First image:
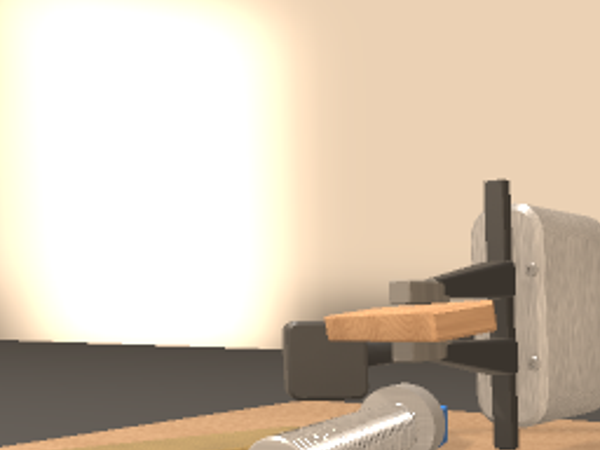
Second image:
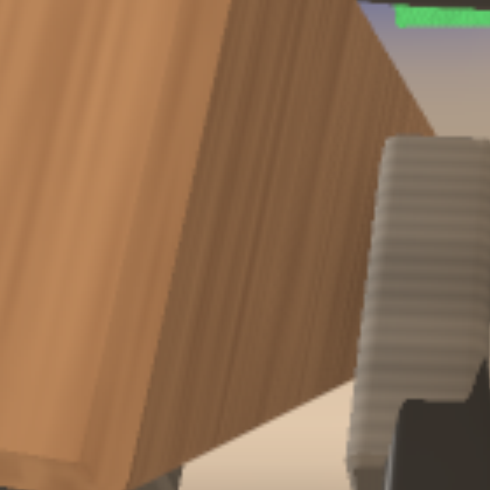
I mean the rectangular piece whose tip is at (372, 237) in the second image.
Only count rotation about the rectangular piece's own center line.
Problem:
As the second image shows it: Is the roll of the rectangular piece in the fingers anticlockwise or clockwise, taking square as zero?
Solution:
Clockwise
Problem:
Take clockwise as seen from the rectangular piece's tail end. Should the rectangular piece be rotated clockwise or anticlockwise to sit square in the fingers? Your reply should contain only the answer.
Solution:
Anticlockwise
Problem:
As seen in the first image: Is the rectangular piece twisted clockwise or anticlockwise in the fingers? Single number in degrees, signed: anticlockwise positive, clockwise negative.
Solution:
7
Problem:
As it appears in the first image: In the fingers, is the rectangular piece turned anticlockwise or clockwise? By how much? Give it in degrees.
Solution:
Anticlockwise, 7°
